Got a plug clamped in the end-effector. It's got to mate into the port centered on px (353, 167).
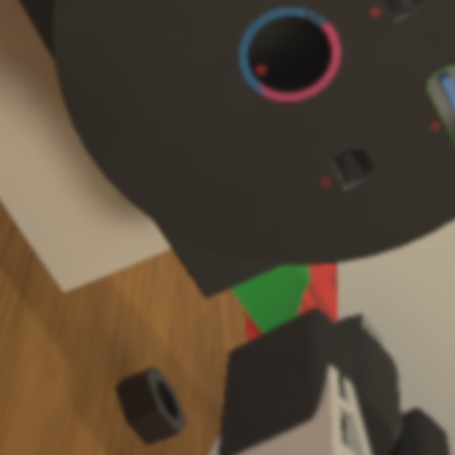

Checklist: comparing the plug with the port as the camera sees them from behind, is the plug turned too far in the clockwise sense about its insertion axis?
No
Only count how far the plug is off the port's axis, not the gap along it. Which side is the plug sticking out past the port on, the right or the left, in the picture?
left
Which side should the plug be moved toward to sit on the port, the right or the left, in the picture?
right
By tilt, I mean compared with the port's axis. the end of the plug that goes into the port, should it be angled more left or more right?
left
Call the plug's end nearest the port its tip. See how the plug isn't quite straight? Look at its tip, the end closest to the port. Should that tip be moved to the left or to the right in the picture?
Left
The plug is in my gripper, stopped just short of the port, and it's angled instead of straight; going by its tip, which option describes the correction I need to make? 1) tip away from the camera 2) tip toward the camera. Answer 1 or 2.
2
